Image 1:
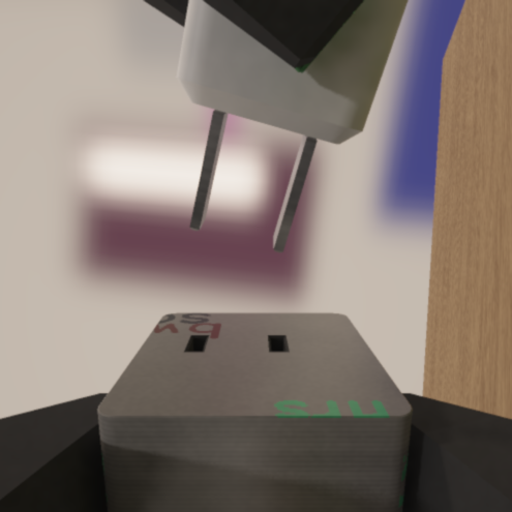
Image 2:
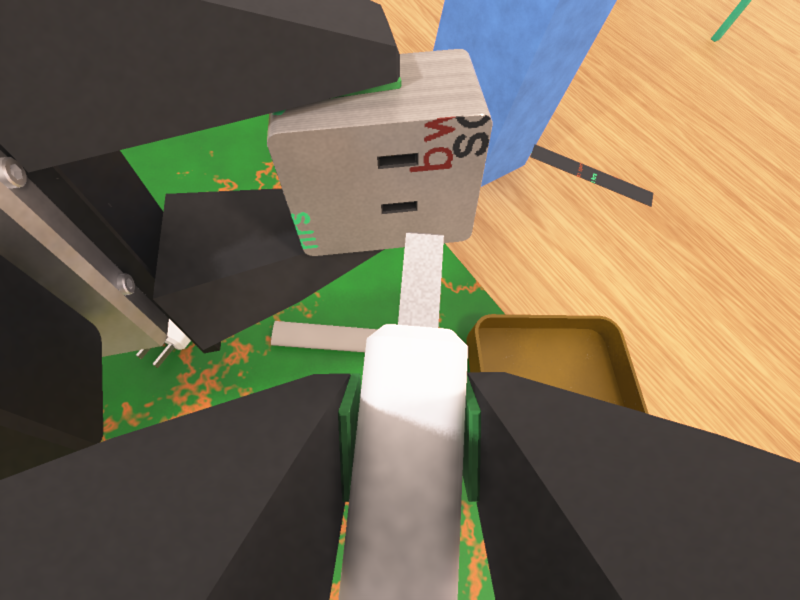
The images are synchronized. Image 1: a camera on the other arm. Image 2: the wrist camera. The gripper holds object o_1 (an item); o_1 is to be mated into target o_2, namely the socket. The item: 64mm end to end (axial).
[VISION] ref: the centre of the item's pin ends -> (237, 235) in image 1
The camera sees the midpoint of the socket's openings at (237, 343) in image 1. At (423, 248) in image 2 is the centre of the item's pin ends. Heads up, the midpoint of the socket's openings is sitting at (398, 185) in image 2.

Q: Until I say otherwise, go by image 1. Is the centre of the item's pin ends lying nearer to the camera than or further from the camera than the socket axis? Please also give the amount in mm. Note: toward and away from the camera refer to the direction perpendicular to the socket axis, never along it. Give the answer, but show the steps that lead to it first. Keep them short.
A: Image 1: tip at (237, 235), socket at (237, 343)
Image 2: tip at (423, 248), socket at (398, 185)
Let g be the gap along the axis, d the offset away from image 1's camera, and s the offset to the right in image 1
s ≈ 0.2 mm
In image 1 it looks 16.4 mm out along the axis: 0.94 g + 0.34 d = 16.4
In image 2 it looks 2.7 mm across the axis (right is positive): 1.0 d - 0.05 s = 2.7
Solving: g = 16.5 mm, d = 2.7 mm
Answer: 2.7 mm further

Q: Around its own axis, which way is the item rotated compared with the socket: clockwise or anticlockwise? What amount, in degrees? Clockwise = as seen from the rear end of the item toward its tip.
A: 1 degree clockwise

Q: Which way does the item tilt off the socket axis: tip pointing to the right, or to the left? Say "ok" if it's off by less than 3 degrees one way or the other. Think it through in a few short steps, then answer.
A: Tip at (237, 235)
20 mm back along its center line: (273, 96)
If it were straight, that would be at (236, 94)
The difference has a component of 35.6 px to the right
At about 7.23 px/mm, that's 35.6 / 7.23 = 4.9 mm
Its rear end leans asin(4.9 / 20) = 14° that way, so its tip points to the left
Answer: left

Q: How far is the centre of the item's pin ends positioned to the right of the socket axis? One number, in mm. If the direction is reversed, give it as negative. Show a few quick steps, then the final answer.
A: Tip at (237, 235), socket at (237, 343)
Gap along the axis ≈ 16.5 mm
Pushed straight in, it lands at (238, 337)
Its miss has a component of 1.1 px to the right
Scale that way ≈ 6.24 px/mm
Offset = 1.1 / 6.24 = 0.2 mm
Answer: 0.2

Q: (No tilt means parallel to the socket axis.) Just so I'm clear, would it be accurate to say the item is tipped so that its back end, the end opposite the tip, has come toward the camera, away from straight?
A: Yes

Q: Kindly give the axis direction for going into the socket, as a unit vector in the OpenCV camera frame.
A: [0.00, 0.97, 0.26]

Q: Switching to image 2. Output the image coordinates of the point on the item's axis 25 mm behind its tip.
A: (412, 387)

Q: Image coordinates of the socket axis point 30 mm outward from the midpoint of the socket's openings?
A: (417, 314)

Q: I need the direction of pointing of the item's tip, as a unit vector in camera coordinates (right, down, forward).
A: [0.09, -0.95, 0.29]

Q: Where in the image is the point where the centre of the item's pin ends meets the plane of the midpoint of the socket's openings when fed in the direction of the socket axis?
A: (412, 184)

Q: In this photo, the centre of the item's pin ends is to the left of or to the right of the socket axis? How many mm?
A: 2.7 mm right
